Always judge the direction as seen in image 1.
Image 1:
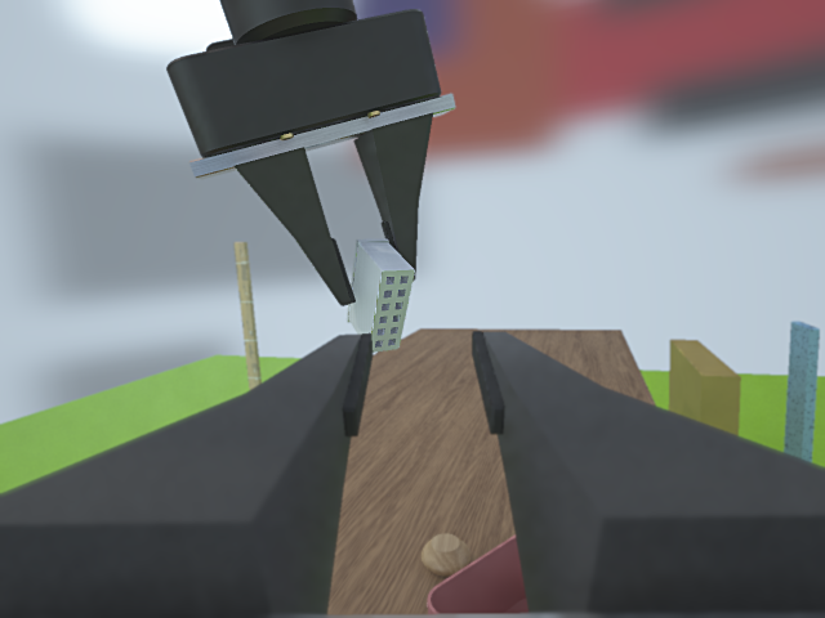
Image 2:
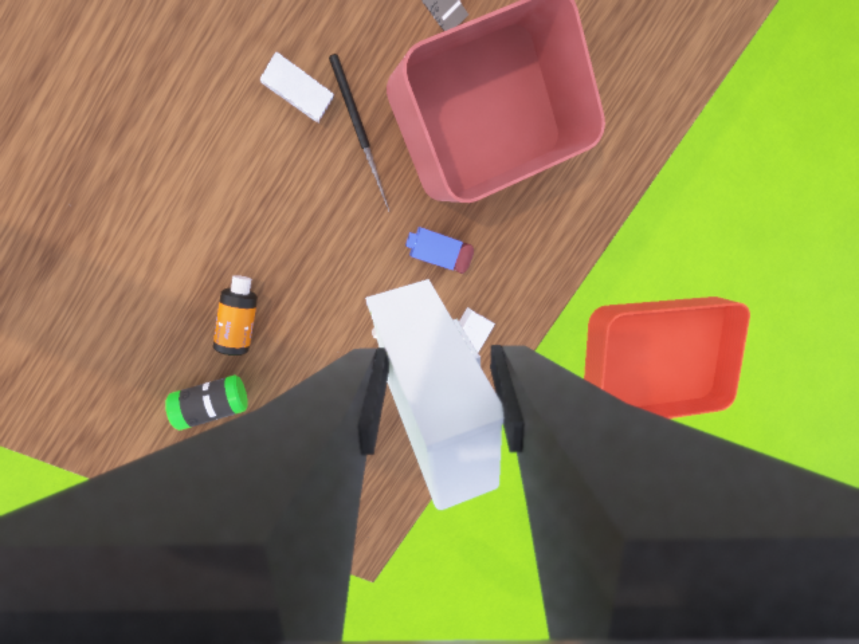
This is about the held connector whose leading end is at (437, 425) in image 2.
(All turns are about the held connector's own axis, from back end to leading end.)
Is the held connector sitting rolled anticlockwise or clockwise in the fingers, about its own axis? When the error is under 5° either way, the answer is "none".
Clockwise
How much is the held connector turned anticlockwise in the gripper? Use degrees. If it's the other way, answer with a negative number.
-20
